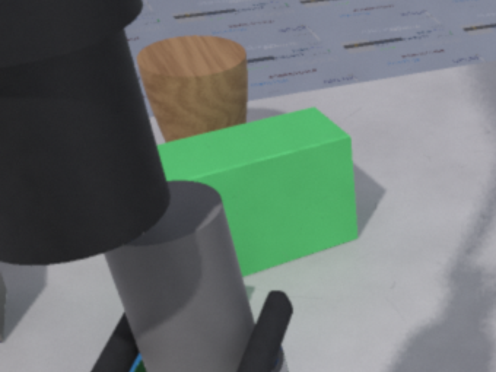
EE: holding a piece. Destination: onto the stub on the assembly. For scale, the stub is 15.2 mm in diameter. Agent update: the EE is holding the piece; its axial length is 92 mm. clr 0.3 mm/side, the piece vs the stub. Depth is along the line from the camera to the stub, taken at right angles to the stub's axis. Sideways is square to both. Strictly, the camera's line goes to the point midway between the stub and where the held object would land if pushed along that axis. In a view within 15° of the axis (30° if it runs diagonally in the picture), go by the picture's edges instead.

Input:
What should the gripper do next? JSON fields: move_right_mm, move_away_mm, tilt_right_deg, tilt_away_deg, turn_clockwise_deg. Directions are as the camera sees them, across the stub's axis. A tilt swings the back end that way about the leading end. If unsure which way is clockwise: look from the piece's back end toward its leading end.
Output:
{"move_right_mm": 8.9, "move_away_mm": 5.3, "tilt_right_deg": -1, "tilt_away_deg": -1, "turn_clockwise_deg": 0}
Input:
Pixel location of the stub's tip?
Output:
(159, 211)
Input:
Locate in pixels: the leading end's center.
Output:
(73, 214)
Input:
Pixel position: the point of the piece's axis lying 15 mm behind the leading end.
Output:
(30, 93)
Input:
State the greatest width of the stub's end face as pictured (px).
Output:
130
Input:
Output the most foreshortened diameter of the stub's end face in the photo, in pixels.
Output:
61
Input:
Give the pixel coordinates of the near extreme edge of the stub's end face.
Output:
(171, 241)
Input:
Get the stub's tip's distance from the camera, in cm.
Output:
13.2 cm
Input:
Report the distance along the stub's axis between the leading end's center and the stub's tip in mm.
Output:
5 mm
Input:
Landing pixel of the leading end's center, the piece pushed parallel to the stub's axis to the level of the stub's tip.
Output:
(88, 253)
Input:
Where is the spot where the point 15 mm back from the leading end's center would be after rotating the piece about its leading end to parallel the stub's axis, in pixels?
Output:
(28, 94)
